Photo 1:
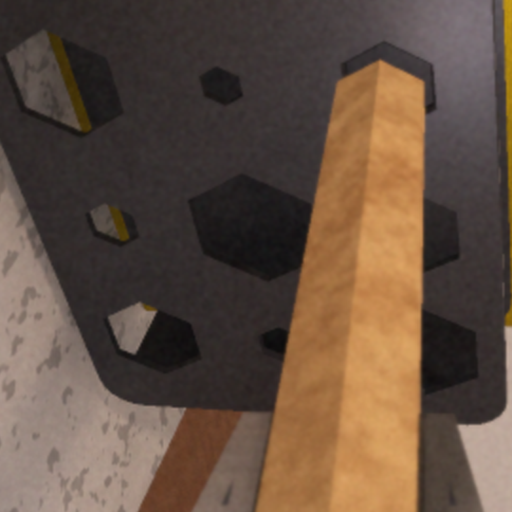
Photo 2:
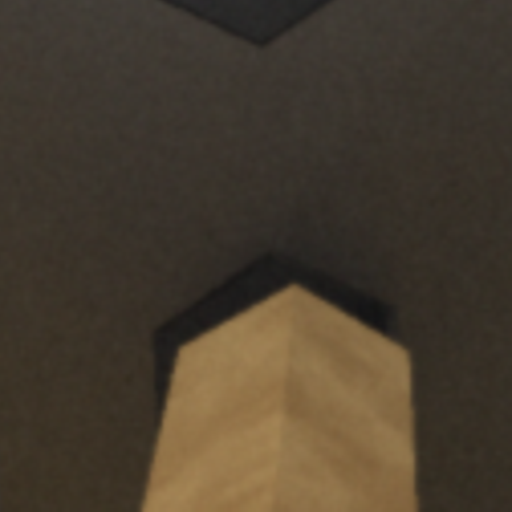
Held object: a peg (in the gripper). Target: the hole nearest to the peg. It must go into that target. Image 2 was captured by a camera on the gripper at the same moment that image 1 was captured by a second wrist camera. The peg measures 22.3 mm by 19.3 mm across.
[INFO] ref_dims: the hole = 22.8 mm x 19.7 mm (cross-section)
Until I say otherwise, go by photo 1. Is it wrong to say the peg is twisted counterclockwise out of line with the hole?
Yes

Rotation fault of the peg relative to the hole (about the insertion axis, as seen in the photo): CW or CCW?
CW

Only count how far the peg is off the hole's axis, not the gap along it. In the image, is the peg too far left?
Yes

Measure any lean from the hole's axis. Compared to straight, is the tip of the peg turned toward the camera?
No

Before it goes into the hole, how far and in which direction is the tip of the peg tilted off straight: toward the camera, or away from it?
3° away from the camera

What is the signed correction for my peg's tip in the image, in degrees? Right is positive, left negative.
6°

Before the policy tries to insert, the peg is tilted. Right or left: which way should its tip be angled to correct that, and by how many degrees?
Right, 6 degrees

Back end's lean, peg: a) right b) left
a

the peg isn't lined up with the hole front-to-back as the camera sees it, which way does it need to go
forward, toward the camera
